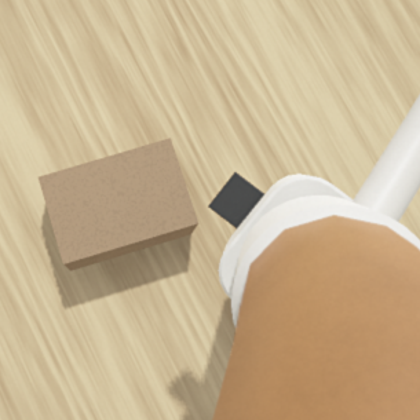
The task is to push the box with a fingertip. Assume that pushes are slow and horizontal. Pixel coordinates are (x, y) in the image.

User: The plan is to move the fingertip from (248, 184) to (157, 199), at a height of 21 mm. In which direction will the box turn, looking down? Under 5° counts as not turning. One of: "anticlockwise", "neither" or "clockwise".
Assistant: neither
